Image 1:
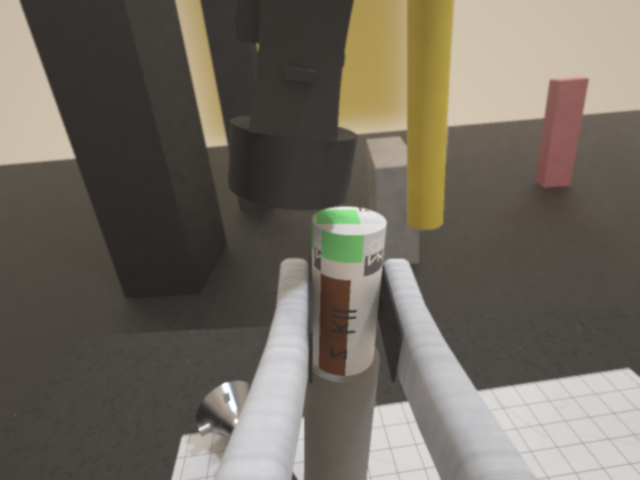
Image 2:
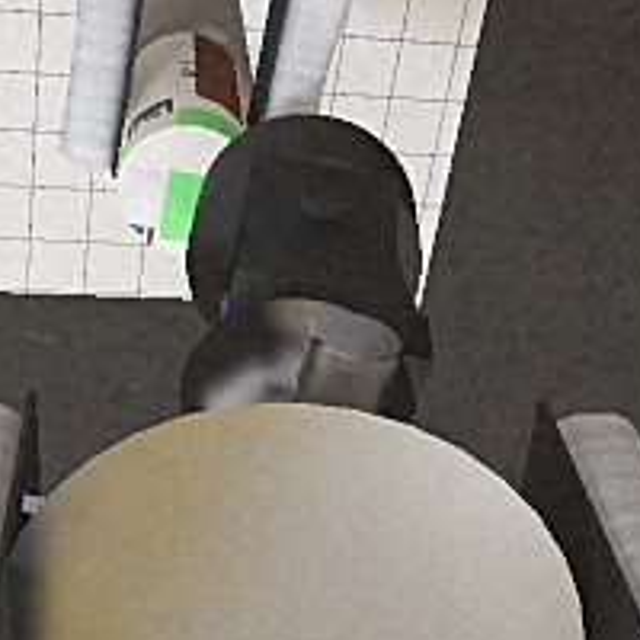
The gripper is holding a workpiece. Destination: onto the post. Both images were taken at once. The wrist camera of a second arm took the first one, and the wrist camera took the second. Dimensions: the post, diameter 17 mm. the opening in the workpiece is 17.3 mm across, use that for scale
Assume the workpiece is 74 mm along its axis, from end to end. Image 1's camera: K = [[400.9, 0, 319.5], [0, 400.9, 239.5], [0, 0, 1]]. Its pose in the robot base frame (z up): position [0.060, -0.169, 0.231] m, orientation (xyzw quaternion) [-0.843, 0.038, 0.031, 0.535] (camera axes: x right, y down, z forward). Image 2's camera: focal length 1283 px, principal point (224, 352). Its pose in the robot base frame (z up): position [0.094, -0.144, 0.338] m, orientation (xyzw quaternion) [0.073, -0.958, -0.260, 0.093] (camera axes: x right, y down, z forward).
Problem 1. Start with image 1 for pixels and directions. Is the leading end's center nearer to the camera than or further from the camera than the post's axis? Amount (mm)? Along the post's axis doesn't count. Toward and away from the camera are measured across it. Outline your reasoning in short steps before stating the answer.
Image 1: leading end at (288, 189), post at (349, 219)
Image 2: leading end at (305, 217), post at (186, 192)
Let g be the gap along the axis, d the offset away from image 1's camera, and s the offset to the right in image 1
s ≈ -13.6 mm
In image 1 it looks 5.8 mm out along the axis: 0.93 g + 0.37 d + 0.03 s = 5.8
In image 2 it looks 3.1 mm out along the axis: 0.39 g + 0.9 d - 0.21 s = 3.1
Solving: g = 7.9 mm, d = -3.2 mm
Answer: Nearer, 3.2 mm
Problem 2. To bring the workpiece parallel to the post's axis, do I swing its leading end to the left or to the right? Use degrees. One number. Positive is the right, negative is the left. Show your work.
Leading end at (288, 189)
30 mm back along its center line: (304, 34)
If it were straight, that would be at (286, 32)
The difference has a component of 17.2 px to the right
At about 5.43 px/mm, that's 17.2 / 5.43 = 3.2 mm
Its tail end leans asin(3.2 / 30) = 6° that way, so its leading end points to the left
Answer: 6
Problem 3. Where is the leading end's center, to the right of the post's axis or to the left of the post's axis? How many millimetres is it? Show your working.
Leading end at (288, 189), post at (349, 219)
Gap along the axis ≈ 8.0 mm
Pushed straight on, it lands at (289, 223)
Its miss has a component of 59.8 px to the left
Scale that way ≈ 4.4 px/mm
Offset = 59.8 / 4.4 = 13.6 mm
Answer: Left, 13.6 mm
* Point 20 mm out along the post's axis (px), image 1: (354, 131)
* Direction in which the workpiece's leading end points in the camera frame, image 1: [-0.13, 0.91, 0.40]
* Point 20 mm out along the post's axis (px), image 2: (187, 264)
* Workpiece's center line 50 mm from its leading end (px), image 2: (292, 459)
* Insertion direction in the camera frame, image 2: [-0.03, -0.50, 0.87]
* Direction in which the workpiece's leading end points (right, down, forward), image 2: [0.08, -0.49, 0.87]
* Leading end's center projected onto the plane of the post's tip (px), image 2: (300, 190)
